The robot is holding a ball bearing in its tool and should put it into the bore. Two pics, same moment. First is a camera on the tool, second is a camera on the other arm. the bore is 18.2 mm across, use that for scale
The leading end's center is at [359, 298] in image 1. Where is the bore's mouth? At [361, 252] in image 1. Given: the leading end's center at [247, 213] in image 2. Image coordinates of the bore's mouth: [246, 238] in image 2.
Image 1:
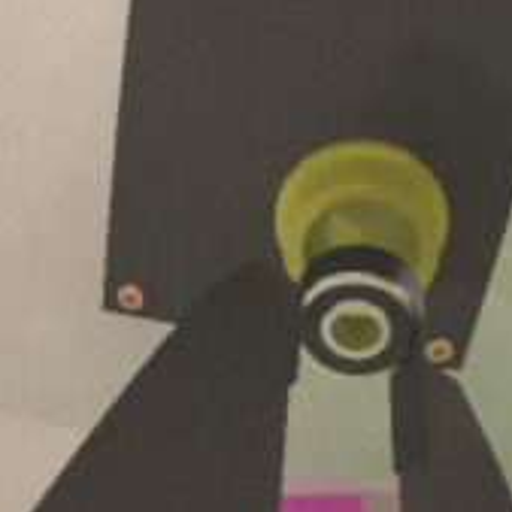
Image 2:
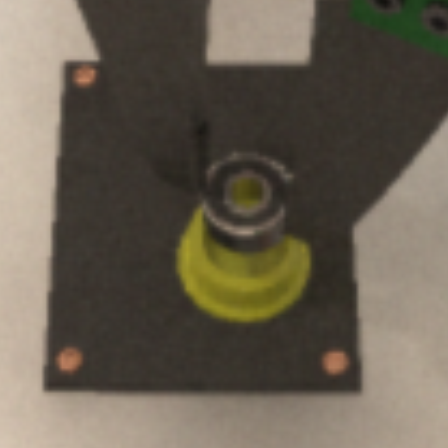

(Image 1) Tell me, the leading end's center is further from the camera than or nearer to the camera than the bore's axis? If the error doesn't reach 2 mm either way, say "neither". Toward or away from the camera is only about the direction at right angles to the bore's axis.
neither
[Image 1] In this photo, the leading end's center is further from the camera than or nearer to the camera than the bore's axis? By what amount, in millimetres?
0.7 mm further
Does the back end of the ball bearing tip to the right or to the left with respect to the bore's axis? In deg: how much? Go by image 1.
3° left
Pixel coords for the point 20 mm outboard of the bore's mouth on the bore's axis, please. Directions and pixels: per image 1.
[362, 330]
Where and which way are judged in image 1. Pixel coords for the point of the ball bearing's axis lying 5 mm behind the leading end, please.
[357, 318]
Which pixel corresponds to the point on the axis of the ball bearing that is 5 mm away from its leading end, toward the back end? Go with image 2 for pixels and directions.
[247, 200]
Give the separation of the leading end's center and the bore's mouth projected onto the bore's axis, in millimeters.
11.4
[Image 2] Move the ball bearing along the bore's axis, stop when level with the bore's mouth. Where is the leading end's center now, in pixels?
[245, 241]
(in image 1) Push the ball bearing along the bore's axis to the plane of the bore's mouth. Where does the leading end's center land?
[359, 256]
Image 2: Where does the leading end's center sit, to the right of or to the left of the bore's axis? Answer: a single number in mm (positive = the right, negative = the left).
-0.2
